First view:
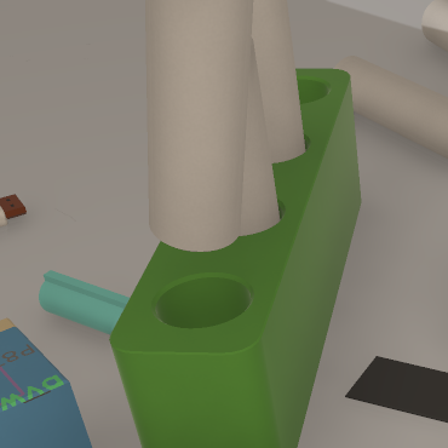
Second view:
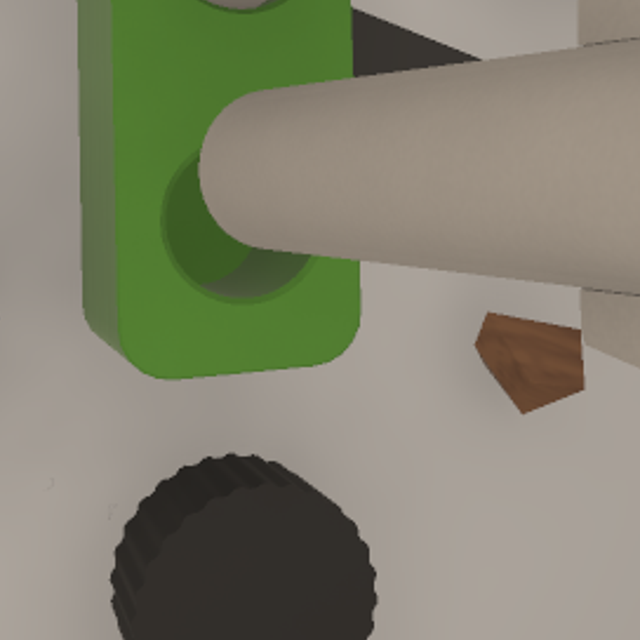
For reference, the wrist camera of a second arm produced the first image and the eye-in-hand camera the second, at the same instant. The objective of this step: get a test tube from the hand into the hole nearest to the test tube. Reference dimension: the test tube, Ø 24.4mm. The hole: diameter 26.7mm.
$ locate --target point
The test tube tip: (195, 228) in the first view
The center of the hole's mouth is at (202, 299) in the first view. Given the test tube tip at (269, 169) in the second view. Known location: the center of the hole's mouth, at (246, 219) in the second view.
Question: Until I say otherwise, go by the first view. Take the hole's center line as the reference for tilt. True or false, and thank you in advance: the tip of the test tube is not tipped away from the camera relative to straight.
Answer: False

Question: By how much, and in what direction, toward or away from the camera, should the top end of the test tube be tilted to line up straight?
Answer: 7° away from the camera

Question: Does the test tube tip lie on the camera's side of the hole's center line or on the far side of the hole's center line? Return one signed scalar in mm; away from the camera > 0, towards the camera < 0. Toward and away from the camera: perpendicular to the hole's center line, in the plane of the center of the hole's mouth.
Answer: 7.4
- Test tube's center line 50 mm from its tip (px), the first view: (198, 51)
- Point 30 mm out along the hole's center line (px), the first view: (181, 201)
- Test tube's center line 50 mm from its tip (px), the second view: (474, 167)
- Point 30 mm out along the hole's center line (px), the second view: (297, 218)
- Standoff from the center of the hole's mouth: 18.0 mm
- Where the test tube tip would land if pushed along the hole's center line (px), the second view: (241, 174)
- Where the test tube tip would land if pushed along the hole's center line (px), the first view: (207, 284)

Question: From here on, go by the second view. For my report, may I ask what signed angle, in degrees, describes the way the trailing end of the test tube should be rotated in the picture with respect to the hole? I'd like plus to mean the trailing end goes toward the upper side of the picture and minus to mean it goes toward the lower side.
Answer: +2°

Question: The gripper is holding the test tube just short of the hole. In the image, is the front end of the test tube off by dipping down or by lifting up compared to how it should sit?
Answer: up
